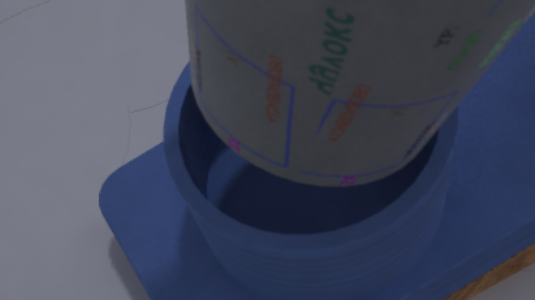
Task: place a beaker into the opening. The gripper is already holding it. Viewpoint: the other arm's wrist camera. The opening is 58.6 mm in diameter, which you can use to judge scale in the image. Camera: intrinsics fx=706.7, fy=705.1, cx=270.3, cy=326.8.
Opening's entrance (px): [306, 115]
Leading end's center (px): [316, 82]
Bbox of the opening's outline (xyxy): [179, 8, 440, 234]
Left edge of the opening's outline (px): [178, 139]
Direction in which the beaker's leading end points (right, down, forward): [-0.17, 0.40, 0.90]
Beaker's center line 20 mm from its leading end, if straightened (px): [306, 12]
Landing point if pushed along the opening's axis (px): [319, 110]

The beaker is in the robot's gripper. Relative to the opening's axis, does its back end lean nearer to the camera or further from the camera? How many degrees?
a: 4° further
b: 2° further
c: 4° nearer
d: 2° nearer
a

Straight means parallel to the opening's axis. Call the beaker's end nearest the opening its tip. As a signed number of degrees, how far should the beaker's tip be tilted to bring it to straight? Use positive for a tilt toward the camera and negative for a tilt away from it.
-4°

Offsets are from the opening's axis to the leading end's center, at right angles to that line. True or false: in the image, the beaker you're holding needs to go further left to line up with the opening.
True

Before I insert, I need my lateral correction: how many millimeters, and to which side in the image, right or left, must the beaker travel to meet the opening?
3 mm, left

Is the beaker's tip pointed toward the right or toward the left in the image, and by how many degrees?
Toward the left, 19°

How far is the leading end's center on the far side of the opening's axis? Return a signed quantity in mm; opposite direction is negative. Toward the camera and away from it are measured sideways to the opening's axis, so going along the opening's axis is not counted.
+1
